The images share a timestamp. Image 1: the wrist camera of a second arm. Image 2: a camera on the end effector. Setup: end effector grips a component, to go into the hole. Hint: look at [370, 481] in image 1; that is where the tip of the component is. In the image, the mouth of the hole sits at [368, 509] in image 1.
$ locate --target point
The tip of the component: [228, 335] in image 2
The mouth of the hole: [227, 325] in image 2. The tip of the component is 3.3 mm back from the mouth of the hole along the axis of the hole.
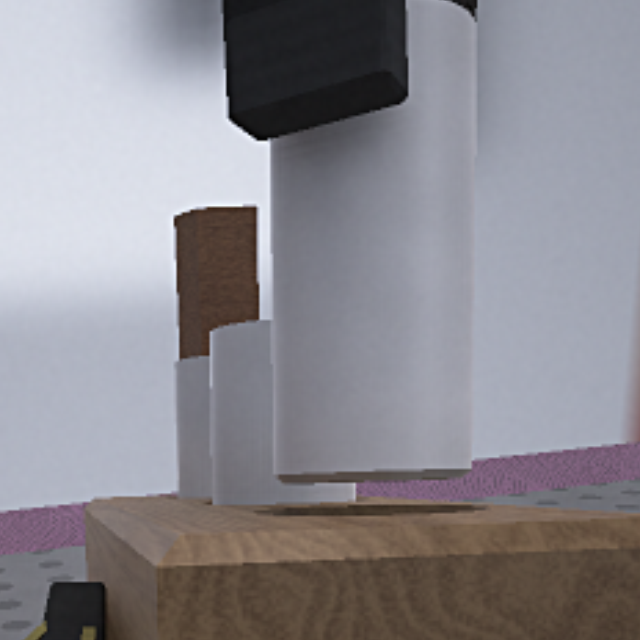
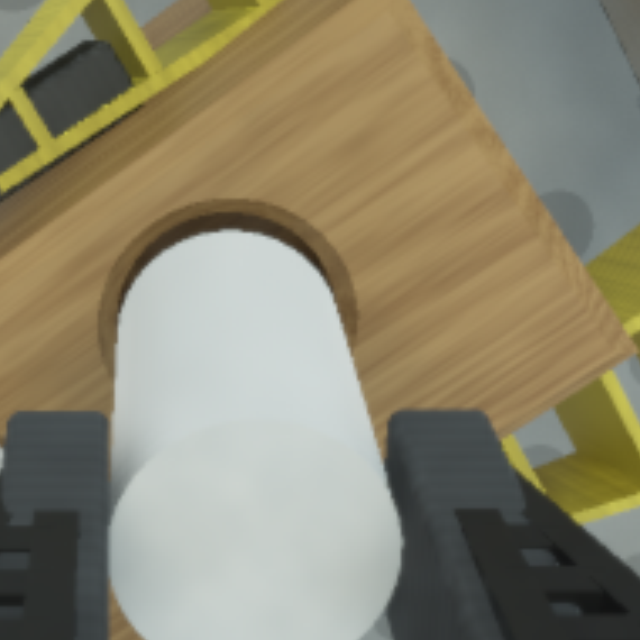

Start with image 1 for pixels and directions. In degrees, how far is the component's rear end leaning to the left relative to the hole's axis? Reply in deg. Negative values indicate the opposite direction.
0
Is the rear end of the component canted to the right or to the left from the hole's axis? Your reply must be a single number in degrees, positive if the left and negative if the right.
0
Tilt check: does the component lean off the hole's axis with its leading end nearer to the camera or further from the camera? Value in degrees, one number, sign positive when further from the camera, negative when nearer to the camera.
-1
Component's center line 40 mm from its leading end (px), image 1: [369, 124]
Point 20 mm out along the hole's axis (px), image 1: [368, 335]
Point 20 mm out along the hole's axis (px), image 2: [241, 397]
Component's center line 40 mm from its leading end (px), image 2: [248, 507]
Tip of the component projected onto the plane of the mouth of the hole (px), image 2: [226, 324]
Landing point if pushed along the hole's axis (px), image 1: [370, 509]
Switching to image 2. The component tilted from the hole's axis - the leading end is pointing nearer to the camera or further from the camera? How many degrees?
0 deg
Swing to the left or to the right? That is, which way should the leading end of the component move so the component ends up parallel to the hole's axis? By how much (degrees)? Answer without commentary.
Left, 1 deg
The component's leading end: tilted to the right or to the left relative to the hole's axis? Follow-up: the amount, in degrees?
Right, 1 deg
